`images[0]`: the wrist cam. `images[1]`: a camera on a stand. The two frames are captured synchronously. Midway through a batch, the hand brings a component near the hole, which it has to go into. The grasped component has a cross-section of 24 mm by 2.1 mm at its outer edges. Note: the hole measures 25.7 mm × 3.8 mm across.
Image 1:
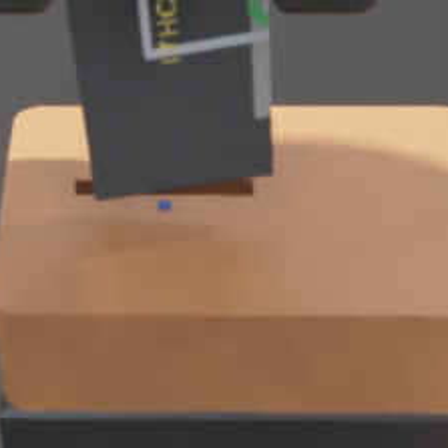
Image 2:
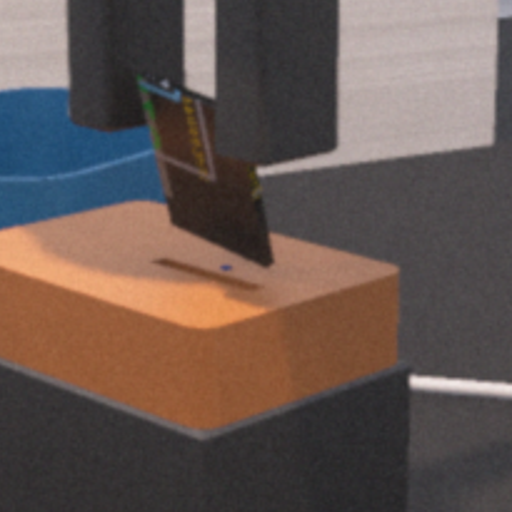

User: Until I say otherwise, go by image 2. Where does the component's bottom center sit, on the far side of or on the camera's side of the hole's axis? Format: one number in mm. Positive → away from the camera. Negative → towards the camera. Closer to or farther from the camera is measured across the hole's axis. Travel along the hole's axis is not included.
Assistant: +5.8

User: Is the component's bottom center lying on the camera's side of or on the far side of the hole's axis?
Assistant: far side

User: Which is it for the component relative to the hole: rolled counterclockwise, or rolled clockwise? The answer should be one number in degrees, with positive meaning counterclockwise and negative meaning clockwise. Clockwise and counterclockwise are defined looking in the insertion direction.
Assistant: 0

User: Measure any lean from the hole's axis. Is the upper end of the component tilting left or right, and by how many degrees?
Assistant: Left, 9 degrees

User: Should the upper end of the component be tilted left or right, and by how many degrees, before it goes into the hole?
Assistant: Right, 9 degrees

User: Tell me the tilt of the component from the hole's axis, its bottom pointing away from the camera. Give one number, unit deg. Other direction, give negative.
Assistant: +21

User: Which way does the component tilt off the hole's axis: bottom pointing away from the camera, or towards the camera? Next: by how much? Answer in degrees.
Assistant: 21° away
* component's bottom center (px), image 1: (183, 187)
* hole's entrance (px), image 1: (163, 187)
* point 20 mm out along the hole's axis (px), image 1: (171, 37)
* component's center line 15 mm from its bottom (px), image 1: (171, 60)
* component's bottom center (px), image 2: (222, 244)
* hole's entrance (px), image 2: (206, 274)
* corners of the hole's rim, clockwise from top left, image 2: (149, 261), (165, 257), (266, 286), (250, 291)
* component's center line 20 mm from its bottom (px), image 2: (202, 151)
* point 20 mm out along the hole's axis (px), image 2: (205, 162)
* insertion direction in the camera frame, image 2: [-0.02, 0.96, 0.28]
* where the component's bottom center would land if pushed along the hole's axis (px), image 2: (222, 264)
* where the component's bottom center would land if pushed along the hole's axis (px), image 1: (181, 212)

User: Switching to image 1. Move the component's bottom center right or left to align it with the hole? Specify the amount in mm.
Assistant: 2.7 mm left
